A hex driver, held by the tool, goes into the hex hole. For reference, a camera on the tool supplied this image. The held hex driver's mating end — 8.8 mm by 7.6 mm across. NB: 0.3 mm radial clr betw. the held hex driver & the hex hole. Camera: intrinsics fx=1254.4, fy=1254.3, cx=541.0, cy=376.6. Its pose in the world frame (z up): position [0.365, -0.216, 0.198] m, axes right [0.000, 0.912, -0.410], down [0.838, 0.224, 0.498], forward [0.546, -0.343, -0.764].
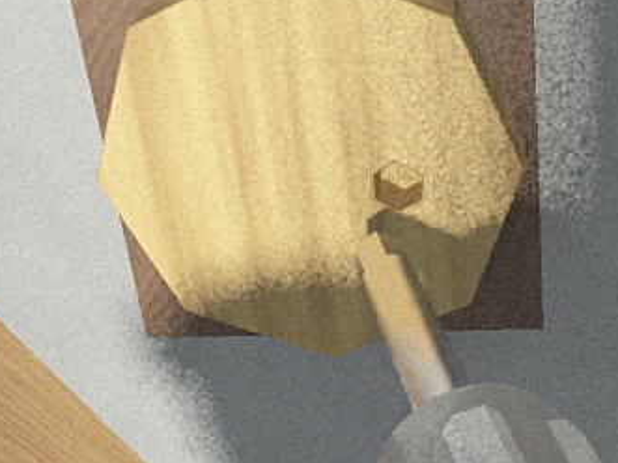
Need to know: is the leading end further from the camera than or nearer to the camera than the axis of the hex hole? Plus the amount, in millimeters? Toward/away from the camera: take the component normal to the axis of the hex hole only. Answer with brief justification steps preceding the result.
Leading end at (377, 253), hex hole at (397, 188)
Gap along the axis ≈ 15.0 mm
Pushed straight in, it lands at (386, 215)
Its miss has a component of 28.5 px further from the camera
Scale that way ≈ 5.11 px/mm
Offset = 28.5 / 5.11 = 5.6 mm
Answer: further, 5.6 mm

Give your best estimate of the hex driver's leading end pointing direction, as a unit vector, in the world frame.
[0.02, -0.66, -0.75]

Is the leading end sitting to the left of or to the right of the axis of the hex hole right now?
left

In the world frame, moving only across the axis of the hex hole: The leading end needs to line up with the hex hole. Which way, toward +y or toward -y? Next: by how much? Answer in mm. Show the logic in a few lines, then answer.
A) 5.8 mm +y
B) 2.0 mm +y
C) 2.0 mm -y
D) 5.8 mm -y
Move to the right ≈ 0.7 mm, along [0.27, 0.88, -0.39]
Move further from the camera ≈ -5.6 mm, along [0.96, -0.24, 0.12]
y: 0.7 × 0.88 + -5.6 × -0.24 = 2.0 mm
Answer: B

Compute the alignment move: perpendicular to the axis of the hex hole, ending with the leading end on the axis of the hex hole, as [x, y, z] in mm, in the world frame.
[-5.2, 2.0, -1.0]

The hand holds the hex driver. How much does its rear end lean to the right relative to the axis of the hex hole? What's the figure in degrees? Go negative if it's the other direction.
16

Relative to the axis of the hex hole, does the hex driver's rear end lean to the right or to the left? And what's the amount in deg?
right, 16 deg

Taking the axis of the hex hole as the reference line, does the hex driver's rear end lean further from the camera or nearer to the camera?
nearer

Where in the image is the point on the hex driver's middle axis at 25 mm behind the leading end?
(408, 322)

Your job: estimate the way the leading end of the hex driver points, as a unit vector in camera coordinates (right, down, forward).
[-0.30, -0.50, 0.81]

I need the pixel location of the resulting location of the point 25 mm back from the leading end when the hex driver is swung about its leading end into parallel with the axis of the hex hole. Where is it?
(359, 327)

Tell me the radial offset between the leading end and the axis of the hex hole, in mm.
5.6 mm
